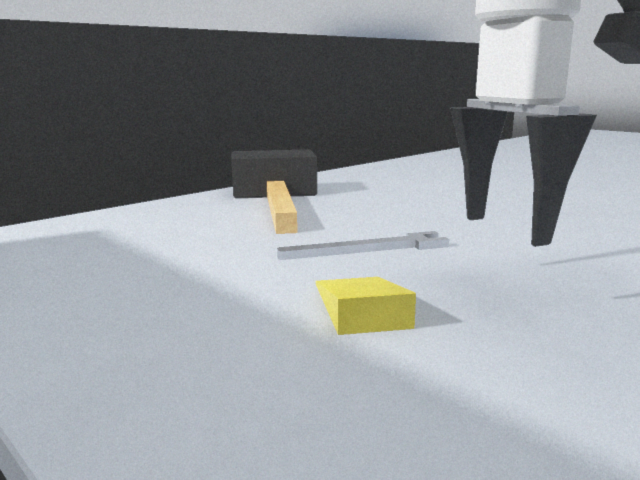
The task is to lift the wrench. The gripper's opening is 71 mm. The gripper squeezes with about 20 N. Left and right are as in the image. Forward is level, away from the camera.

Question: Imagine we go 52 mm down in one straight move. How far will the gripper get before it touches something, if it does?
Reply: About 47 mm
